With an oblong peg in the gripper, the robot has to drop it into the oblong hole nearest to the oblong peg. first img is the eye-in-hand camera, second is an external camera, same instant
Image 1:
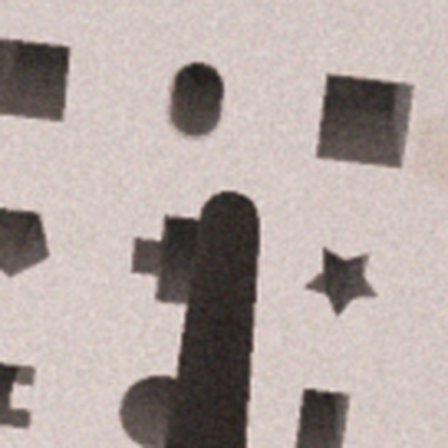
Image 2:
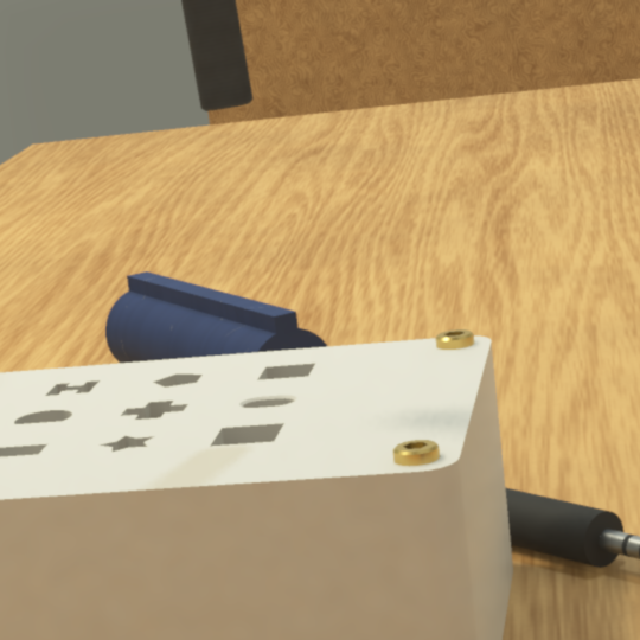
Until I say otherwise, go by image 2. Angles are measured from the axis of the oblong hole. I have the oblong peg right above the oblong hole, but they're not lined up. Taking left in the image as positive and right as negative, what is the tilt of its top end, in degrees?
3°
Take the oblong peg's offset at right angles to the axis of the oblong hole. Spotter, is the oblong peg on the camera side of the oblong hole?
Yes
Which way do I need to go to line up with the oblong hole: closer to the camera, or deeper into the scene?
Deeper into the scene.
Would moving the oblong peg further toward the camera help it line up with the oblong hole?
No
